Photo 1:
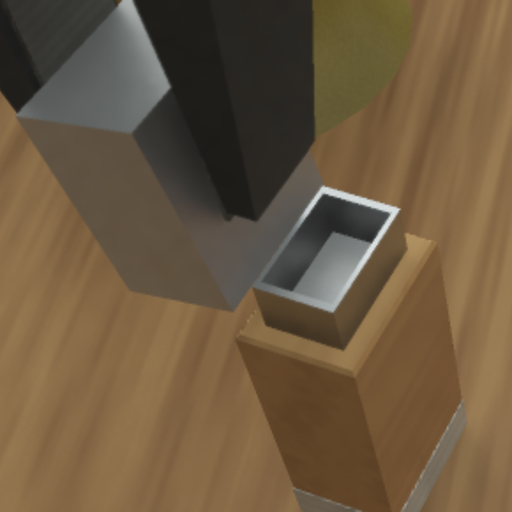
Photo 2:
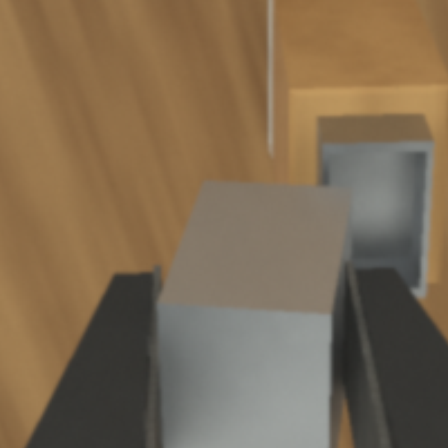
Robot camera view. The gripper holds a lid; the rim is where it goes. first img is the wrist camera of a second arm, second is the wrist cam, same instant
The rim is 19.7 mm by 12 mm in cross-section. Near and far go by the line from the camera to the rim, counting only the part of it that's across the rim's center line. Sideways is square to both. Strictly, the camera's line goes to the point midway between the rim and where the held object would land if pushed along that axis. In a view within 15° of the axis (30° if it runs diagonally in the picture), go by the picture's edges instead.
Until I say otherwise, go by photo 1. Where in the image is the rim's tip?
[327, 246]
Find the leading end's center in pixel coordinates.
[229, 238]
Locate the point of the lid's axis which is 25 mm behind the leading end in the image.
[144, 78]
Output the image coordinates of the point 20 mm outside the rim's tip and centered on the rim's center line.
[296, 131]
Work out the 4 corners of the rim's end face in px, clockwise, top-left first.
[322, 185], [400, 208], [333, 312], [251, 286]
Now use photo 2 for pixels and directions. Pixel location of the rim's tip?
[375, 222]
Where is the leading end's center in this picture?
[277, 278]
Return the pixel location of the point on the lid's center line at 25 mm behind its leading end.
[248, 399]
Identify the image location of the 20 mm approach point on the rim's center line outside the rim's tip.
[398, 311]
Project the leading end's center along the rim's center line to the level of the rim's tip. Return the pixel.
[276, 266]
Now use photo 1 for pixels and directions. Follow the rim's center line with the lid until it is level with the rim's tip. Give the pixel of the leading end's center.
[234, 252]
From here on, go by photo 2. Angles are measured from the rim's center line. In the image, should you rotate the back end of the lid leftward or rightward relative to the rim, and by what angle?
Rightward, 9°
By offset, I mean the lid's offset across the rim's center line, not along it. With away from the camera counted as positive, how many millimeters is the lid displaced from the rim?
3.5 mm
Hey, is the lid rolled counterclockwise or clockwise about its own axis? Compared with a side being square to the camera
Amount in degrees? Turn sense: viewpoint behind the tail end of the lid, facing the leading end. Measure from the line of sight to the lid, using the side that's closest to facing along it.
Counterclockwise, 12 degrees
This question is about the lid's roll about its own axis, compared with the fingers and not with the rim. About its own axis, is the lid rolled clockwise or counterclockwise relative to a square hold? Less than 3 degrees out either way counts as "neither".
neither
